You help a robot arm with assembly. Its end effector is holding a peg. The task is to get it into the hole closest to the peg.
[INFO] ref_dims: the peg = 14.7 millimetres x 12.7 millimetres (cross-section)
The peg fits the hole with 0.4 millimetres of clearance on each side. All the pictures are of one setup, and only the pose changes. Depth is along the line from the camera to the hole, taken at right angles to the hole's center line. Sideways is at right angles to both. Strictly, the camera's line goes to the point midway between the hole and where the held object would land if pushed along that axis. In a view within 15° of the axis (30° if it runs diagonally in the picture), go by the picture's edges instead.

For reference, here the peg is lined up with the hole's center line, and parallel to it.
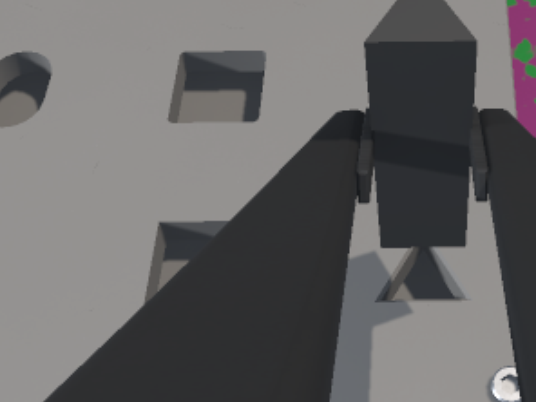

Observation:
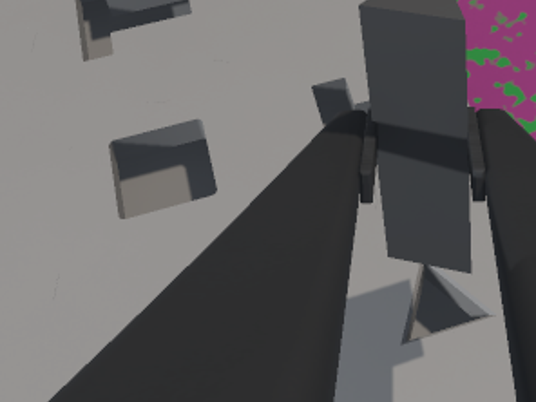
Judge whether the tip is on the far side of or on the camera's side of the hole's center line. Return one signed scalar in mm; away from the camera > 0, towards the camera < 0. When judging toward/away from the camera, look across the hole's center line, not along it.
+2.2
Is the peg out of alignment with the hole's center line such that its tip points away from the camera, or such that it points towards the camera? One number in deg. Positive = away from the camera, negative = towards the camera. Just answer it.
-9
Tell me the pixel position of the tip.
(435, 245)
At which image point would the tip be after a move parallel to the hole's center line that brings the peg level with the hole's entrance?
(435, 292)
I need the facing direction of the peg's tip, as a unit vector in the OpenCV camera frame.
[0.04, 0.75, 0.66]

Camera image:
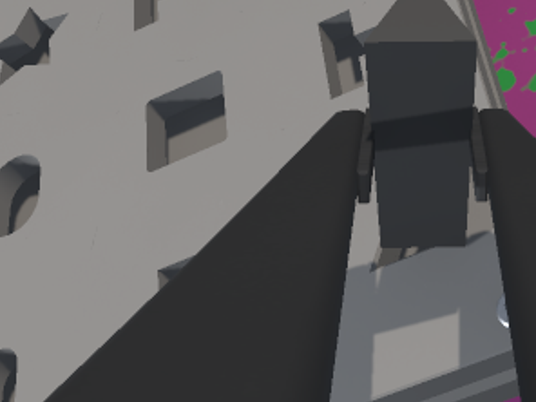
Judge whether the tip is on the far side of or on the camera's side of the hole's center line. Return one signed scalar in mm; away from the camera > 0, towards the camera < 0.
-3.2
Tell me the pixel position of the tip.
(423, 225)
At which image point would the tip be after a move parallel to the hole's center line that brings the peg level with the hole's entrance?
(428, 231)
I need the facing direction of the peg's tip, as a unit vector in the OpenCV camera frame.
[0.00, 0.64, 0.77]

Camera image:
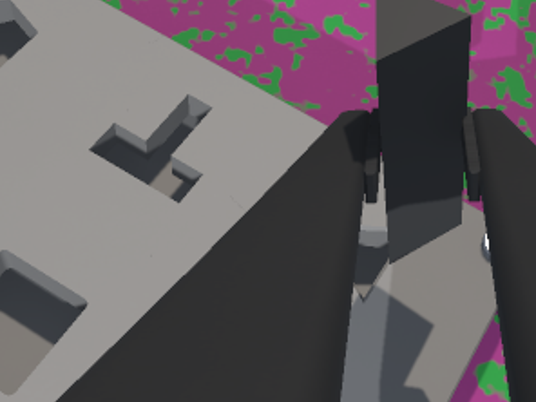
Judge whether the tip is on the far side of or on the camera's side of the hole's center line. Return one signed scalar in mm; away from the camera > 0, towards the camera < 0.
-2.2
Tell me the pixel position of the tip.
(413, 225)
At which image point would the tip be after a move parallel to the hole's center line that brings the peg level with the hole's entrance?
(398, 271)
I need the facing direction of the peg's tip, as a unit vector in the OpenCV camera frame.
[0.00, 0.64, 0.77]

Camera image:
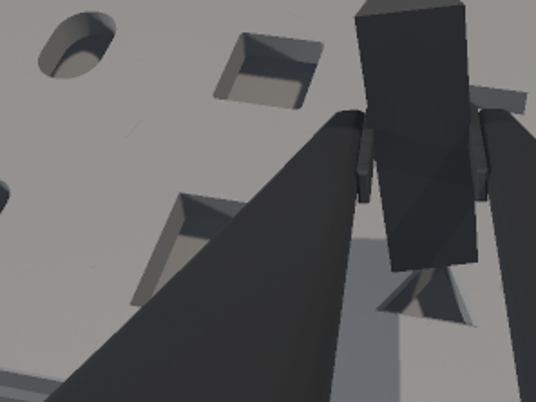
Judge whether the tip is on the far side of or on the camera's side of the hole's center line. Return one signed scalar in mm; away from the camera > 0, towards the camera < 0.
+2.9
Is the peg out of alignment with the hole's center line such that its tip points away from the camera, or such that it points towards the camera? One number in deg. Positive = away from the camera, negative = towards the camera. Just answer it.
-6
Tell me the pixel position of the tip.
(432, 247)
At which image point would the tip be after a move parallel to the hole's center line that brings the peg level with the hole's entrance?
(433, 277)
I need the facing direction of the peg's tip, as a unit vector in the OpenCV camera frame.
[0.07, 0.76, 0.65]

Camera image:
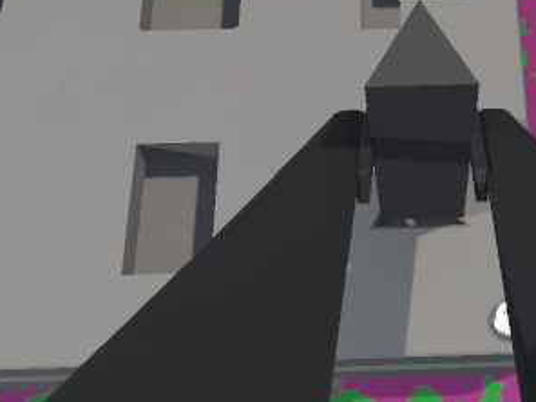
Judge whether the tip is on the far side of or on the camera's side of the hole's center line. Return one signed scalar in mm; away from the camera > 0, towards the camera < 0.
+0.2
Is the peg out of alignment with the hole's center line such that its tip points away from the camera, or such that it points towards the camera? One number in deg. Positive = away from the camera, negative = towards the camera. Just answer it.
0
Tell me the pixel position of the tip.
(421, 195)
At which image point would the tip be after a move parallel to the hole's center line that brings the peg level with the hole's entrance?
(421, 197)
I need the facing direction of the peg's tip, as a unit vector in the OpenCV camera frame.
[0.00, 0.47, 0.88]

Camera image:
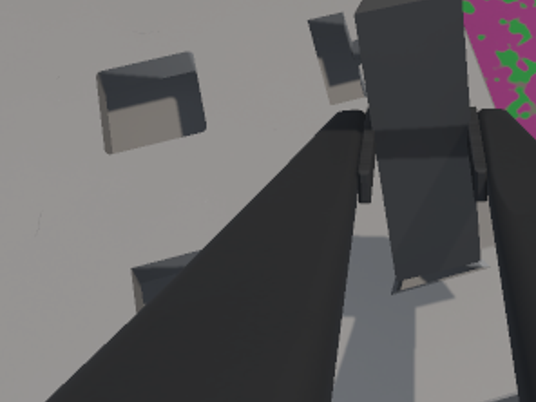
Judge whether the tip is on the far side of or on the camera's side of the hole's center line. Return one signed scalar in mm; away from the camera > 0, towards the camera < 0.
-3.1
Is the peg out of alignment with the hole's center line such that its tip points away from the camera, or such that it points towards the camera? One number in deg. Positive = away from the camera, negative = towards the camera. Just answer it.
-17
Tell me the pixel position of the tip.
(433, 252)
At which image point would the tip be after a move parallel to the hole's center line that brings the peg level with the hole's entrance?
(432, 270)
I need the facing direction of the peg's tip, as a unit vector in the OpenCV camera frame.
[0.08, 0.78, 0.62]

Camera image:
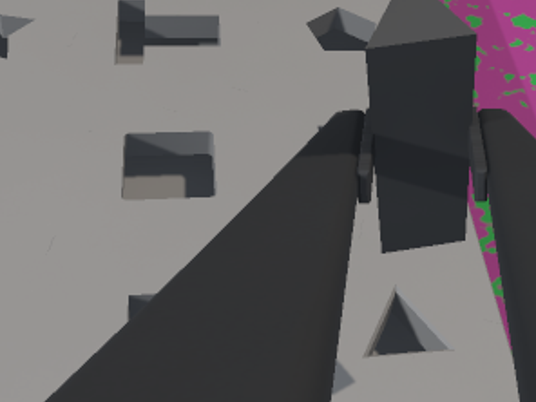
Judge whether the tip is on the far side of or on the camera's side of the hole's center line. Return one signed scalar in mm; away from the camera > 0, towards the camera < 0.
-1.0
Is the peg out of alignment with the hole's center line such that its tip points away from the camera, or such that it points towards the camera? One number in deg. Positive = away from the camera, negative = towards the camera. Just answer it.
+13
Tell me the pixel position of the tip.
(419, 225)
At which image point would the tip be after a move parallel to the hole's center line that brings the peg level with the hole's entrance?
(393, 330)
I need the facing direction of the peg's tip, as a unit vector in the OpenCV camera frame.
[0.00, 0.64, 0.77]
